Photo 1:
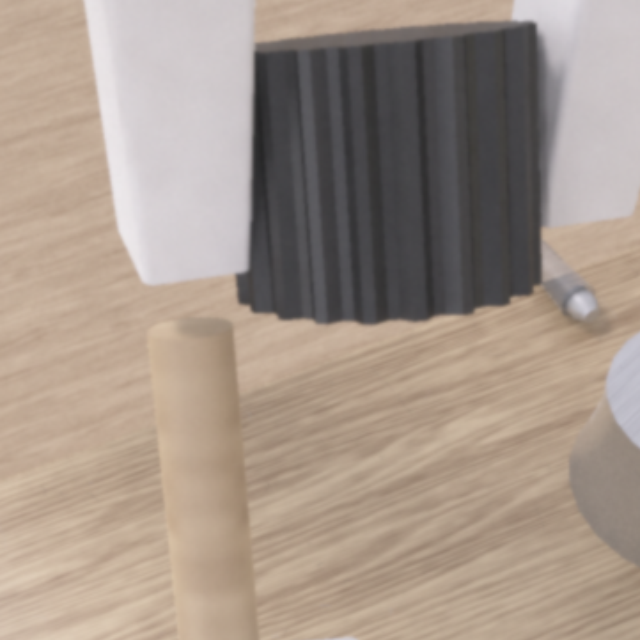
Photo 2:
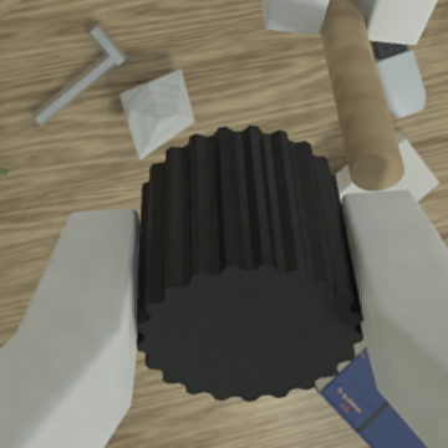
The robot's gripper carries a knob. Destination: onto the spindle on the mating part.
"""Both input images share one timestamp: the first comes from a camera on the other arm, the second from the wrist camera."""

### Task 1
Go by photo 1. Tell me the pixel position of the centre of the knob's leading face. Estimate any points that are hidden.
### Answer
(386, 285)
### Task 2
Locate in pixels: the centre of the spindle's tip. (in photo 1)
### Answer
(189, 328)
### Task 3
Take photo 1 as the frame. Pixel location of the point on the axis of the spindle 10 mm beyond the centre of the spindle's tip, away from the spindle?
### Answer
(176, 190)
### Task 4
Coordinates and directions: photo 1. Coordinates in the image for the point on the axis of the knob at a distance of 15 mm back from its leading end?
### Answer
(375, 86)
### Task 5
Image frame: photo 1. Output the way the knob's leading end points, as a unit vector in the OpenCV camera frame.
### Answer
[0.10, 0.96, 0.26]
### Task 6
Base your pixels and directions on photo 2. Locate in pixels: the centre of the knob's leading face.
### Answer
(239, 197)
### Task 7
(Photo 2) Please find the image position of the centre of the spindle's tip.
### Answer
(377, 172)
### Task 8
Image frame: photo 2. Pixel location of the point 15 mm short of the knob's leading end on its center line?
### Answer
(247, 307)
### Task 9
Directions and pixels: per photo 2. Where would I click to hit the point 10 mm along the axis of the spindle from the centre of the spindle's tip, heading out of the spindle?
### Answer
(394, 241)
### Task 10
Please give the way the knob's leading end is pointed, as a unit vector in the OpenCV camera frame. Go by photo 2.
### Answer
[-0.02, -0.58, 0.81]
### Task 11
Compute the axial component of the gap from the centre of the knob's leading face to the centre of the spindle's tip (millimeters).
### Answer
0.4 mm
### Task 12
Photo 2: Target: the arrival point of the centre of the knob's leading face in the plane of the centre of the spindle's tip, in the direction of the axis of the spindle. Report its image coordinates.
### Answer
(239, 194)
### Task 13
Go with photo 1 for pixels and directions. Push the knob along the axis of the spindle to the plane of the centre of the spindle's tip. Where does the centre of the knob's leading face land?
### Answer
(386, 291)
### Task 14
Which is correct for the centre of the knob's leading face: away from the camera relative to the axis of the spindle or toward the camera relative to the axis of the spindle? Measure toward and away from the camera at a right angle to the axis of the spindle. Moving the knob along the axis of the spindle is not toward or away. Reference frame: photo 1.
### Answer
away
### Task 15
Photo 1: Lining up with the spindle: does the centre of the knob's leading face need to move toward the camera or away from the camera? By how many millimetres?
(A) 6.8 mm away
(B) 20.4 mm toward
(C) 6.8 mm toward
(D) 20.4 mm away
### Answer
C
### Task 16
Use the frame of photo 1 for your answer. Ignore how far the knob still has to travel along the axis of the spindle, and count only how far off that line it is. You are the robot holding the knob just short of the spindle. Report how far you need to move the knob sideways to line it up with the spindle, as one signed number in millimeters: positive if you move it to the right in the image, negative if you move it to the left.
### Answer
-14.7 mm
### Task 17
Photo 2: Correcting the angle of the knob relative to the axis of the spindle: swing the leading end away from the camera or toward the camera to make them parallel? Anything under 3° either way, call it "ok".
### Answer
ok
